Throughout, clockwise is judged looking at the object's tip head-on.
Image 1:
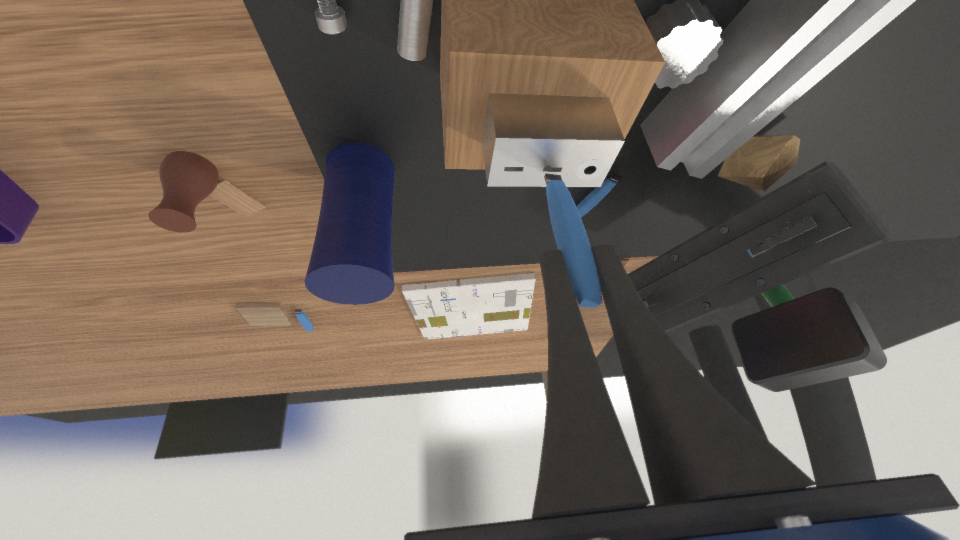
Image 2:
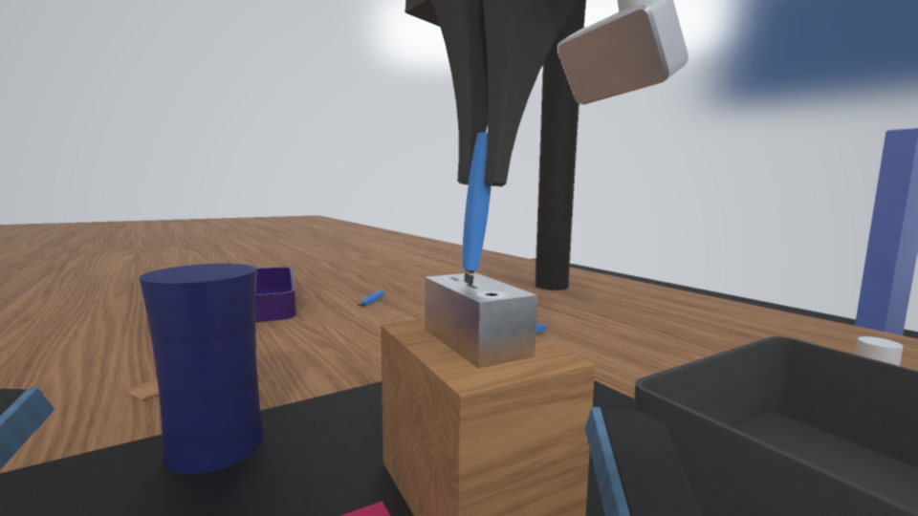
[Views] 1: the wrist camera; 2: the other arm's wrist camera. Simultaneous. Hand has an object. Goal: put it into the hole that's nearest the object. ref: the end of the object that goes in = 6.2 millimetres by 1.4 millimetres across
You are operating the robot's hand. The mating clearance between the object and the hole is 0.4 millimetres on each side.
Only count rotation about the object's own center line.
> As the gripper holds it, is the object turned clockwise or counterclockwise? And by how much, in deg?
17° counterclockwise
